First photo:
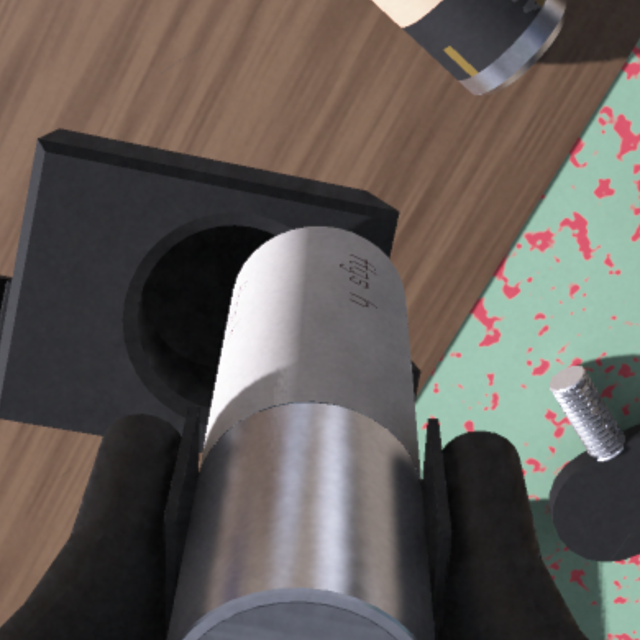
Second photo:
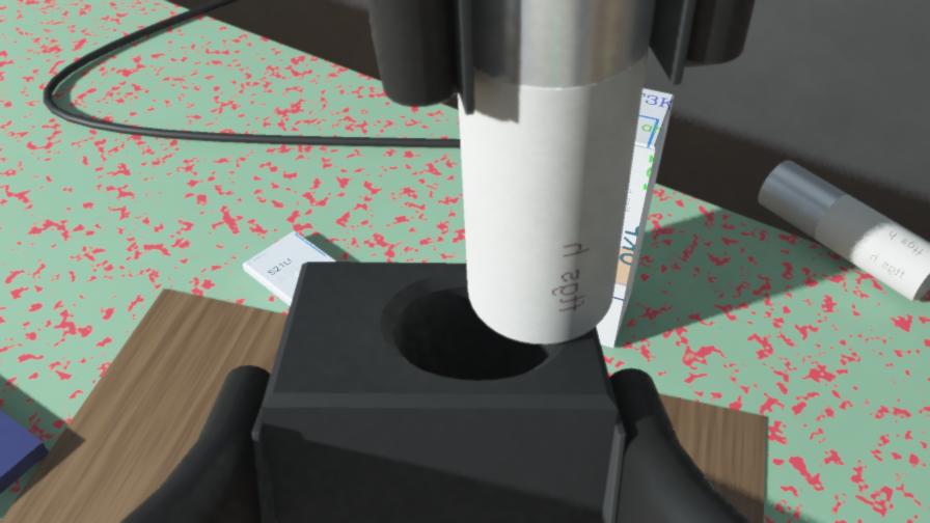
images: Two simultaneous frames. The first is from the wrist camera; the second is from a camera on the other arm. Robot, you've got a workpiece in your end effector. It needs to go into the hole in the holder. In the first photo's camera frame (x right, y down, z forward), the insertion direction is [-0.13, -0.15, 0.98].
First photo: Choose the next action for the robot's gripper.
Swing the workpiece's back end 7° to the right and 15° toward the top of the picture, pivoting on its tip. Shift the workpiece 10 mm to the left and 2 mm toward the bottom of the picture. Then guide it straight in.
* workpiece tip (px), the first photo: (319, 305)
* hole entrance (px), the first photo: (233, 321)
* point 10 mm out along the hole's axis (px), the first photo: (237, 337)
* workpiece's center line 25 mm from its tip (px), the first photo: (314, 407)
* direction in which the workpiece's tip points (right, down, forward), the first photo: [0.00, -0.41, 0.91]
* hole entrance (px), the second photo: (474, 320)
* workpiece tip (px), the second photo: (540, 287)
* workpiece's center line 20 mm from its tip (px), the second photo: (545, 185)
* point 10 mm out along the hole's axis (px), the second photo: (476, 260)
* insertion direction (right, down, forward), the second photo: [-0.02, 0.86, 0.51]
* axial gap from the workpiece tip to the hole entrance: 3 mm
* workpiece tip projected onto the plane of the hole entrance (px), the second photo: (539, 304)
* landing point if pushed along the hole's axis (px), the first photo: (317, 301)
